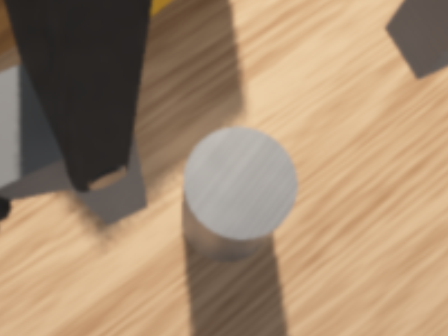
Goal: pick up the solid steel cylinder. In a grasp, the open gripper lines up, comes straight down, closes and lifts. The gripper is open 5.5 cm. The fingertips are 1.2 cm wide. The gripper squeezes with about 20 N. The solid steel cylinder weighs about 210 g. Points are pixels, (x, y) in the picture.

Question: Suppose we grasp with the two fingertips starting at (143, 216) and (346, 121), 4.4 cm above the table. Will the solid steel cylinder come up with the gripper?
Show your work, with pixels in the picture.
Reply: Way in: clear.
The fingers overlap it by 0.4 cm from their tips.
Width at the pads: 2.6 cm
Once gripped, the pads press on it head-on.
Weight: about 210 g
Center of mass: (232, 201), 0.3 cm horizontally from the middle of where it's gripped
The pads can hold that.
Answer: Yes.
